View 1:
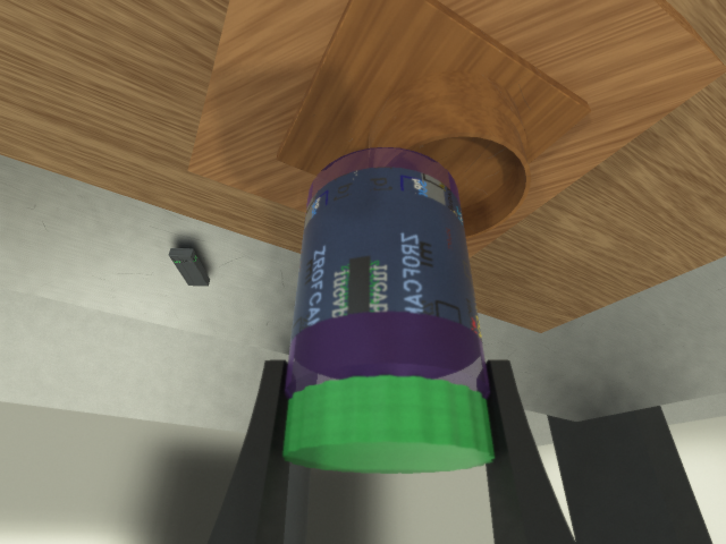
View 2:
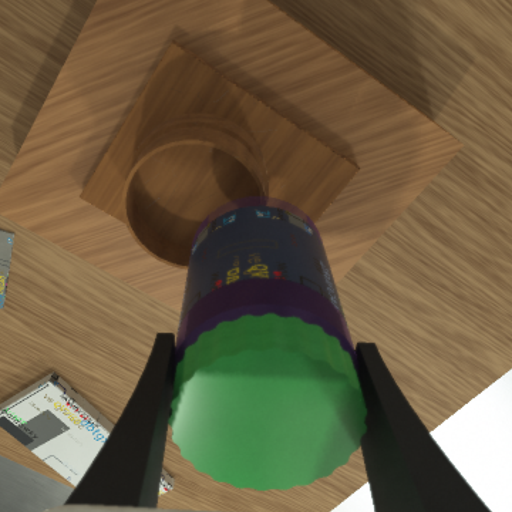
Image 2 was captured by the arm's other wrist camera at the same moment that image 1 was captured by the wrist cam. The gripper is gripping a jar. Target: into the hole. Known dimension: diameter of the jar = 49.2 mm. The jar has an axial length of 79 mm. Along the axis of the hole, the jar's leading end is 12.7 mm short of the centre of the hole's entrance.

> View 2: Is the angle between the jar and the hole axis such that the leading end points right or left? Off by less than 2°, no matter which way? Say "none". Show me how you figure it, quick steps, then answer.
Leading end at [256, 252]
50 mm back along its center line: [262, 343]
If it were straight, that would be at [262, 343]
The difference has a component of 0.1 px left
At about 3.48 px/mm, that's 0.1 / 3.48 = 0.0 mm
Its tail end leans asin(0.0 / 50) = 0° that way
So: none
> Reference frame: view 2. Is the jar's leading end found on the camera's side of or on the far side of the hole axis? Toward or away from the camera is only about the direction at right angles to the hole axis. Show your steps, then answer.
View 2: leading end at [256, 252], hole at [193, 209]
View 1: leading end at [382, 202], hole at [449, 196]
Let g be the gap along the axis, d the offset away from view 2's camera, and s the offset to the right in view 2
s ≈ 25.1 mm
In view 2 it looks 12.0 mm out along the axis: 0.45 g + 0.89 d - 0.13 s = 12.0
In view 1 it looks -1.8 mm out along the axis: 0.74 g - 0.66 d - 0.16 s = -1.8
Solving: g = 12.6 mm, d = 10.8 mm
So: Far side
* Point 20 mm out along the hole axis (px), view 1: [455, 239]
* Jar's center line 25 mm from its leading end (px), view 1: [383, 264]
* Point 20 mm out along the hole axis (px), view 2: [189, 233]
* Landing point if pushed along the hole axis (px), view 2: [255, 236]
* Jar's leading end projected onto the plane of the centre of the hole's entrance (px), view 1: [382, 175]
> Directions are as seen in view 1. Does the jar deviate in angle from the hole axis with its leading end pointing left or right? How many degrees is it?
0°
